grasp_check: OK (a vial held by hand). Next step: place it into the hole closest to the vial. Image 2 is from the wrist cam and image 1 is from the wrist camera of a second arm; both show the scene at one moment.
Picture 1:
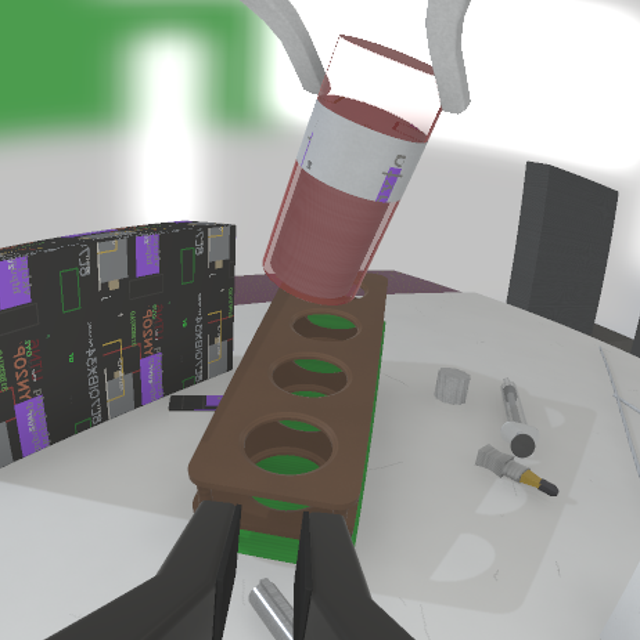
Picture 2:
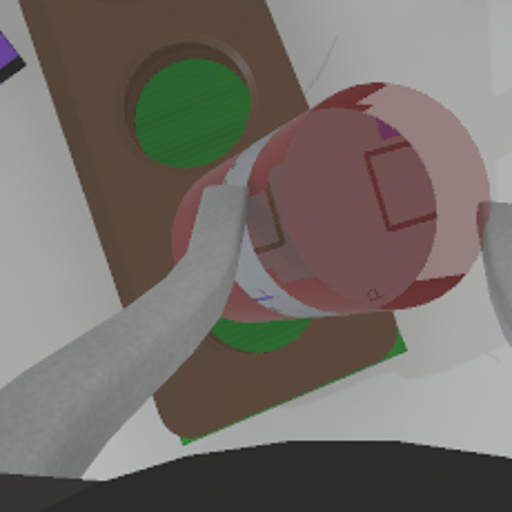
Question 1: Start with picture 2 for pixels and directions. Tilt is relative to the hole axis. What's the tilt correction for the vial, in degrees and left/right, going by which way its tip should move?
18.6° right

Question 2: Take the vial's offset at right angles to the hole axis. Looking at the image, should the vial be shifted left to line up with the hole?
Yes

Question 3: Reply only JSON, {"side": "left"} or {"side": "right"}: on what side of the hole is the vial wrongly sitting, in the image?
{"side": "right"}

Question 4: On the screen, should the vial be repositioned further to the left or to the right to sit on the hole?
It should be repositioned further to the left.

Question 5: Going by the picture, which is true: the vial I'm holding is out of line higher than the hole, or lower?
higher

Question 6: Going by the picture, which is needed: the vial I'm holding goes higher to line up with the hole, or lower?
lower

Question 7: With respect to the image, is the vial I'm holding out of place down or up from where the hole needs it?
up
